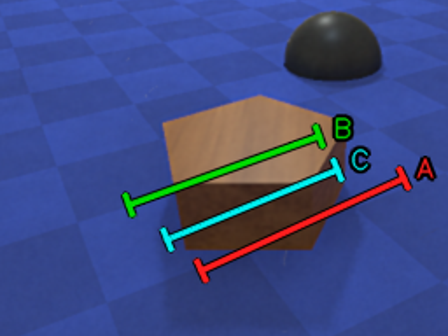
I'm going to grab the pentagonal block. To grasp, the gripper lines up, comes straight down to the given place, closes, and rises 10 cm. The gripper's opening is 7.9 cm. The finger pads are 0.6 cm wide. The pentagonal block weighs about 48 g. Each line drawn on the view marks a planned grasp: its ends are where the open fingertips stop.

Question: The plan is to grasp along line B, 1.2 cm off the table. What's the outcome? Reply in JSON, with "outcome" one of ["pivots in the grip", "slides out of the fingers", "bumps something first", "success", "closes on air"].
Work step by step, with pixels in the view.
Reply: Open fingertips: [128, 204] and [319, 136]
Way in: clear.
The fingers overlap it by 1.4 cm from their tips.
Width at the pads: 5.7 cm
Once gripped, the pads press on it about 20° from head-on.
Weight: about 48 g
Center of mass: [254, 169], 0.8 cm horizontally from the middle of where it's gripped
The pads can hold that.
Answer: {"outcome": "success"}
